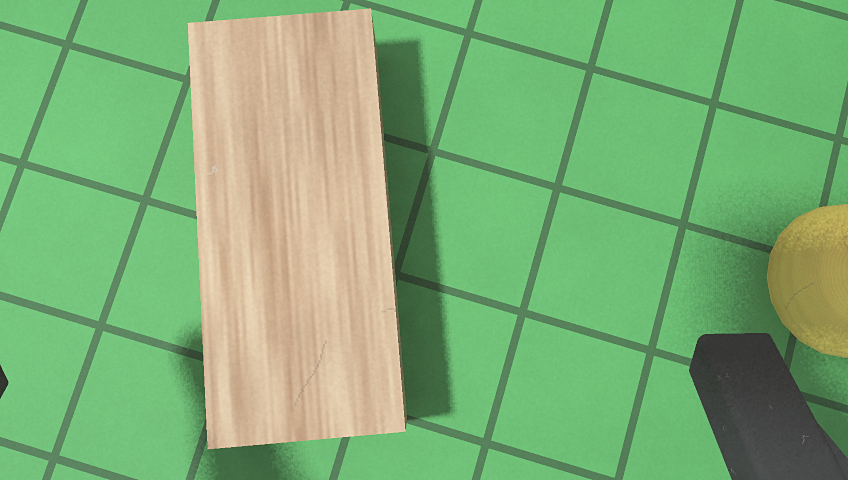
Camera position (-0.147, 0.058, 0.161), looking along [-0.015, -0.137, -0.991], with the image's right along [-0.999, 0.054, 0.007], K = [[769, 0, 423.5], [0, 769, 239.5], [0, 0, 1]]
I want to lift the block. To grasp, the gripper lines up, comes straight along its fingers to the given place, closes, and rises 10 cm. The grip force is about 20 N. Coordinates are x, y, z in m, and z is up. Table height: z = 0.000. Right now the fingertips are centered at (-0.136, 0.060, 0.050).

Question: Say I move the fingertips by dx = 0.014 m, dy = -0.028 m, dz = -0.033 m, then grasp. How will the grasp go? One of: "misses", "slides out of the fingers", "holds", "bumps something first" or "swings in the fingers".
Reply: holds

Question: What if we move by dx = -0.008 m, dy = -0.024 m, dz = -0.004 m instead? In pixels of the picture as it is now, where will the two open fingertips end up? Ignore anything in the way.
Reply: (70, 204) and (719, 194)
